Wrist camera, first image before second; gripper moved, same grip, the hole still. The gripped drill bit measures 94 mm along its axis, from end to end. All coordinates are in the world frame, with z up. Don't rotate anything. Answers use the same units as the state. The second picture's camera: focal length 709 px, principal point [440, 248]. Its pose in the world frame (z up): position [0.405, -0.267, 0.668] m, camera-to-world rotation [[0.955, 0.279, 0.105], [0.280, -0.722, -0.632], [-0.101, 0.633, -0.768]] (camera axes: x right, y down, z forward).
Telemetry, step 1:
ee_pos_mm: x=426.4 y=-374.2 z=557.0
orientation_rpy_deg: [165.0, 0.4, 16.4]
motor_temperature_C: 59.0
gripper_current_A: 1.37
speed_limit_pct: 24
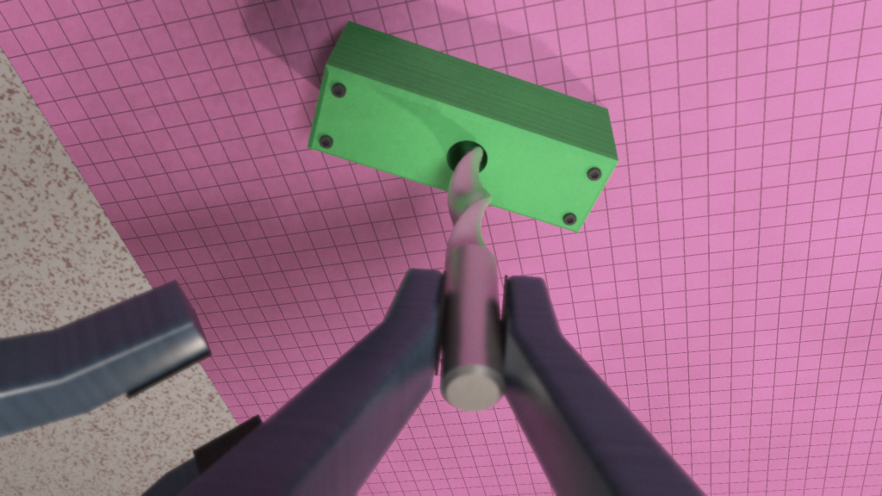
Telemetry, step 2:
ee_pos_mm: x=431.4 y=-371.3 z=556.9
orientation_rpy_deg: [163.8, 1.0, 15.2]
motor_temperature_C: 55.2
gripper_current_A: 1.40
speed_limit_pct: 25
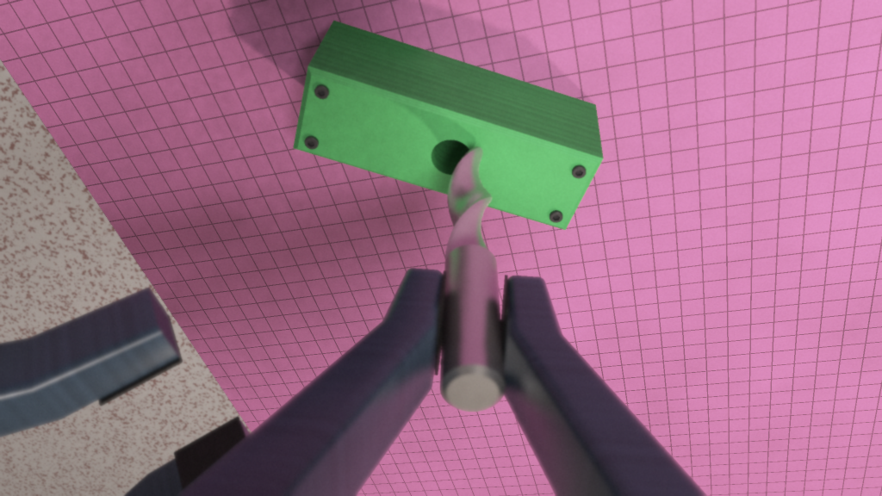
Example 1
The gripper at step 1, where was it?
x=426.4 y=-374.2 z=557.0
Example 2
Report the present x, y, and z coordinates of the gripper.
x=431.4 y=-371.3 z=556.9
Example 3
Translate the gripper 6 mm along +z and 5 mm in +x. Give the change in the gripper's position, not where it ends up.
x=5.0 y=0.0 z=6.0
